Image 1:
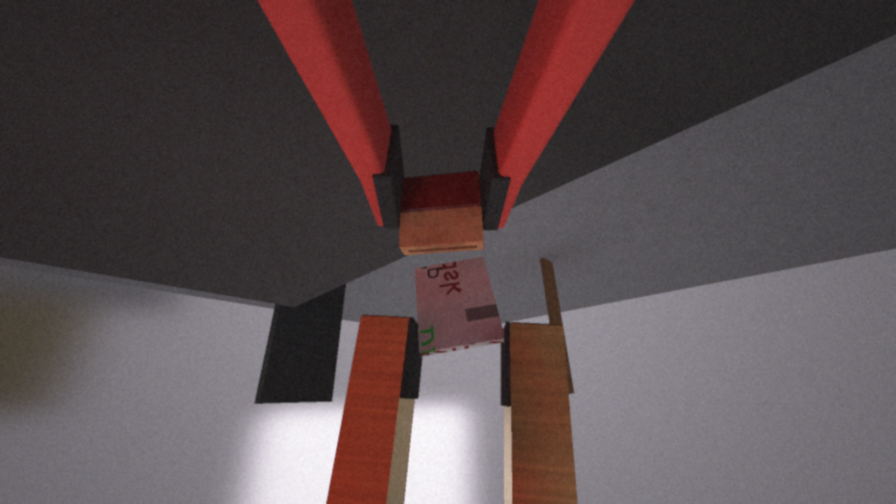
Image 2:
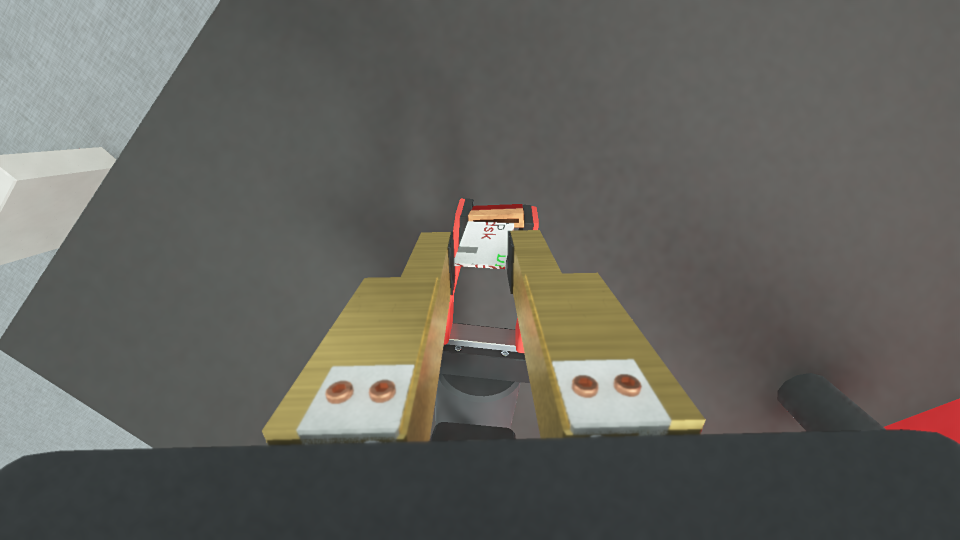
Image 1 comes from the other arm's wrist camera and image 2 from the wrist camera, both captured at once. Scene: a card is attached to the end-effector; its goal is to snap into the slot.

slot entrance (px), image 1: [442, 249]
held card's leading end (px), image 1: [449, 264]
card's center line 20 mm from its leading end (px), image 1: [457, 311]
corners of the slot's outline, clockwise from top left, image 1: [407, 250], [476, 245], [477, 247], [409, 252]
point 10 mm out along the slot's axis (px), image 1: [443, 276]
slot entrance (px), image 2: [495, 221]
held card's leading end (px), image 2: [491, 223]
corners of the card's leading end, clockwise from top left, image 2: [468, 221], [514, 223], [514, 226], [468, 224]
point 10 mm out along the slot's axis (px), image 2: [495, 225]
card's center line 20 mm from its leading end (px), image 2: [483, 248]
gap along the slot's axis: 5.8 mm
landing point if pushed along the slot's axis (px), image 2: [491, 221]
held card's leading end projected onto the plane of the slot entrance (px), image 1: [448, 248]
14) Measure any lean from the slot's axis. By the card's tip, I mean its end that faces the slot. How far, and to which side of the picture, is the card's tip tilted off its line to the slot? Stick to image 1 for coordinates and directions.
5° to the left
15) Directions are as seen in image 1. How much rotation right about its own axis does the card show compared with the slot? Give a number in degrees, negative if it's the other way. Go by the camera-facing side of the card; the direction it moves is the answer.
+1
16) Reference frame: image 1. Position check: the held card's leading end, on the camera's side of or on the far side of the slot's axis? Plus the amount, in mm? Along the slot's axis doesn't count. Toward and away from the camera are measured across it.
0.1 mm to the camera's side
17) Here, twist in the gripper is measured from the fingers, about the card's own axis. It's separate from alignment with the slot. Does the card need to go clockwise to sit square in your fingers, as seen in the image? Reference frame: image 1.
Yes
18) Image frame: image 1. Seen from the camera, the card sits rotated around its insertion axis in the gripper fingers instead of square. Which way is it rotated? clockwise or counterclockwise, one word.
counterclockwise
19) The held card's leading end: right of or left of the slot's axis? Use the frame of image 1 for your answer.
right
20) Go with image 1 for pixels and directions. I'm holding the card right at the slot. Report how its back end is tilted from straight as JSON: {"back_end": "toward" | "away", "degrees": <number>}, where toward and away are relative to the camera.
{"back_end": "toward", "degrees": 24}
